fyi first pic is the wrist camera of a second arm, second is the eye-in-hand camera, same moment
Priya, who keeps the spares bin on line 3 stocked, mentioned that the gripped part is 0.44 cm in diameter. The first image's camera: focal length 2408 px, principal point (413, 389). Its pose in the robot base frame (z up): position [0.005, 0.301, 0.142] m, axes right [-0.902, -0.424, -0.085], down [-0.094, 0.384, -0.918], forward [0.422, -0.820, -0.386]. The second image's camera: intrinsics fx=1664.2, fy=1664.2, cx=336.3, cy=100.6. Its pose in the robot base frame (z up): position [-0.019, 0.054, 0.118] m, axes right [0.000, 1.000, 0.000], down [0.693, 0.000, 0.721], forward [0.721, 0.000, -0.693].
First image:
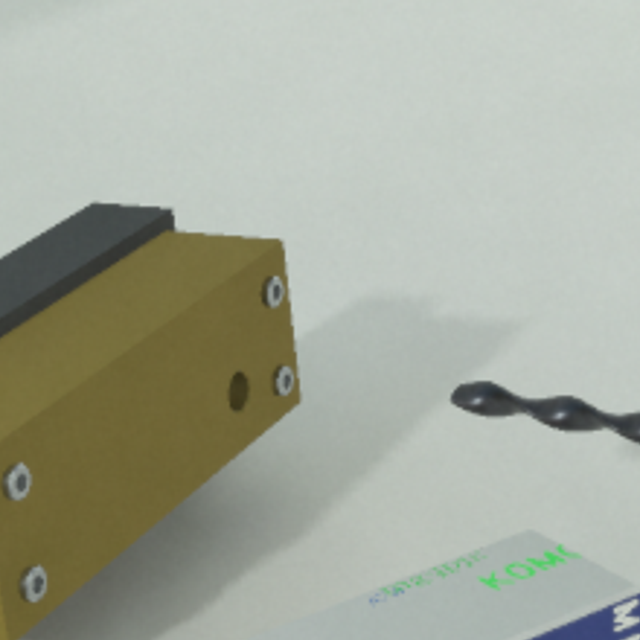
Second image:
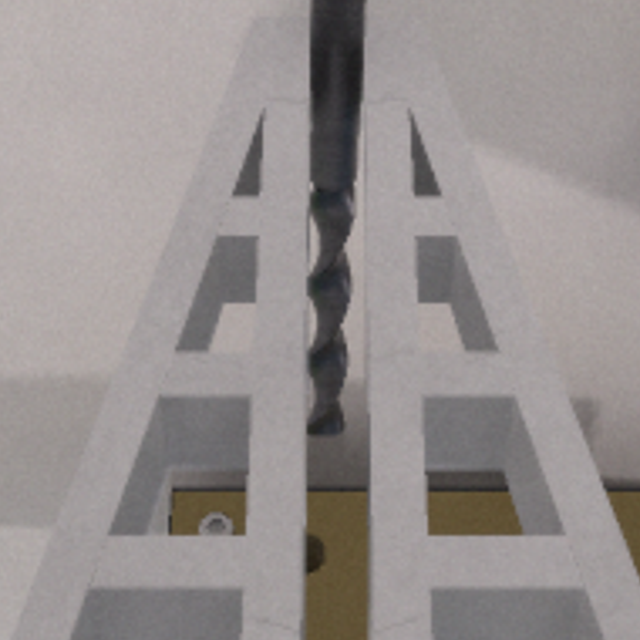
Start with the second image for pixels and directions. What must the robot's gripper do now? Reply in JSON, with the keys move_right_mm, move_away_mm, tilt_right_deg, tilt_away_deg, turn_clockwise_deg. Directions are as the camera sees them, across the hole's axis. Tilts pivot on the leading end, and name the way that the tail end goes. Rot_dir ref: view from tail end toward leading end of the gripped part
{"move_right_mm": -2.5, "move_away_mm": 4.3, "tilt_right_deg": -2, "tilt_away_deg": -4, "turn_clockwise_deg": 0}
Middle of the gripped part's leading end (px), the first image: (457, 393)
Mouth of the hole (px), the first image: (239, 391)
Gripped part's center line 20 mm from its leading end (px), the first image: (605, 420)
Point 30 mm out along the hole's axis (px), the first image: (445, 414)
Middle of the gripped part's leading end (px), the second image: (323, 429)
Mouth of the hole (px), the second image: (303, 552)
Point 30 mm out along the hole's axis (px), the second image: (298, 411)
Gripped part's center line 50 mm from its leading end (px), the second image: (336, 62)
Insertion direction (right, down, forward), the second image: [0.00, 0.69, 0.72]
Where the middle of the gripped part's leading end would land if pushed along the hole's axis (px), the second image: (324, 585)
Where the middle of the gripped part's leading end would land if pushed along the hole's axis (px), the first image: (226, 369)
